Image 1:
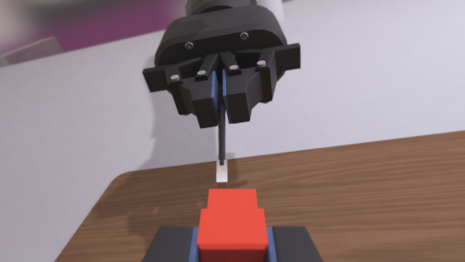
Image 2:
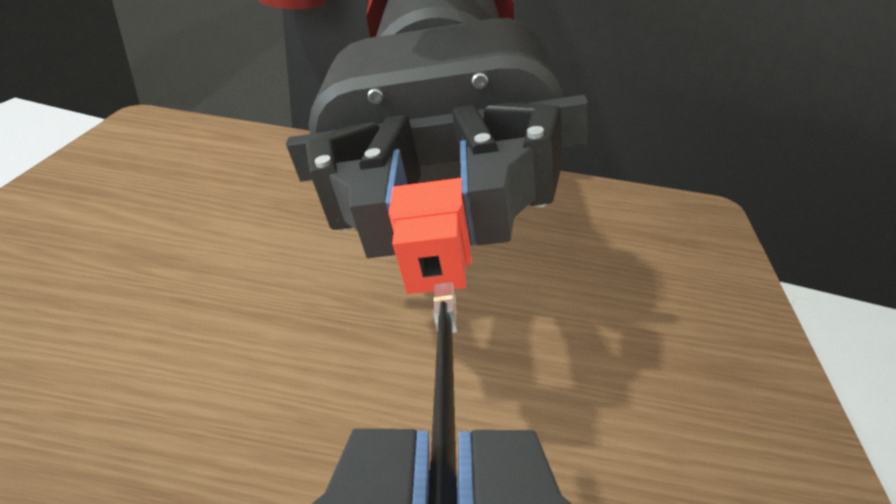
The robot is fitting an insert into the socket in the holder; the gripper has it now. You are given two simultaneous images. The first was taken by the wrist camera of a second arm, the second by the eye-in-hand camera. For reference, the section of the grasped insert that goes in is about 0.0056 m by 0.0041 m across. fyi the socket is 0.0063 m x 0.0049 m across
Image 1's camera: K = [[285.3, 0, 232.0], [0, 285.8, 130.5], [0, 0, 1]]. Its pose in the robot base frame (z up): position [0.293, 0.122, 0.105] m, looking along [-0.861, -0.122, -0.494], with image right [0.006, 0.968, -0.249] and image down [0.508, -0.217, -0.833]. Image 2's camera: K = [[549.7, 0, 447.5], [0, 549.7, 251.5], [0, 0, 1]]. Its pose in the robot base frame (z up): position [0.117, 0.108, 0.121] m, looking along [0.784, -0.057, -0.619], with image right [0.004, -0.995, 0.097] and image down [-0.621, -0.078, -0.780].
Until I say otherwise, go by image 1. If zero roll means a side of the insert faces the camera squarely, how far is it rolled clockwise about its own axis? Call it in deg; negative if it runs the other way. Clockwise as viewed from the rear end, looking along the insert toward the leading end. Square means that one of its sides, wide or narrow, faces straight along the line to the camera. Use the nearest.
+0.7

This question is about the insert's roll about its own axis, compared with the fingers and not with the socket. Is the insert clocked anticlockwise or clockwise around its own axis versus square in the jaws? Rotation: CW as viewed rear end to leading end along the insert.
Anticlockwise

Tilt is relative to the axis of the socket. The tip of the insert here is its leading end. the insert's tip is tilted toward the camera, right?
no

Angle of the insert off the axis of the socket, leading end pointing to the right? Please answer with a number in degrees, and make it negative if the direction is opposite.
+2.0

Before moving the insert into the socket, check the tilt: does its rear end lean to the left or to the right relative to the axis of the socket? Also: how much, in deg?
2.0 degrees left

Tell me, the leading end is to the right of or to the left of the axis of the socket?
Left
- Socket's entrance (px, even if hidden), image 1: [232, 207]
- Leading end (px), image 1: [222, 186]
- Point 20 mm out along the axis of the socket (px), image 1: [232, 172]
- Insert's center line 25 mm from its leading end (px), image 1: [221, 142]
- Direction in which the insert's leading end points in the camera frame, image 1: [0.03, 0.63, -0.78]
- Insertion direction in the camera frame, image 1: [0.00, 0.49, -0.87]
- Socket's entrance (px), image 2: [430, 266]
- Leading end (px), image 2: [445, 292]
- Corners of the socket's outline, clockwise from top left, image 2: [418, 258], [438, 255], [442, 275], [423, 277]
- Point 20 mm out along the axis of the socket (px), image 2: [427, 326]
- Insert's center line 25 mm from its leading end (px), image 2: [444, 365]
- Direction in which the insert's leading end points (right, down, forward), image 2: [0.00, -0.50, 0.87]
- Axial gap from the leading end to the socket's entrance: 10 mm
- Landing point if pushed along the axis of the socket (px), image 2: [446, 263]
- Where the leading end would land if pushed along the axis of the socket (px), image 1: [221, 206]

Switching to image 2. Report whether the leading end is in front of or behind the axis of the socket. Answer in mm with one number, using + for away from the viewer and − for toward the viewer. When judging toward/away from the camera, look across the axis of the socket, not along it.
-1

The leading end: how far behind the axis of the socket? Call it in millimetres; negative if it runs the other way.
-1
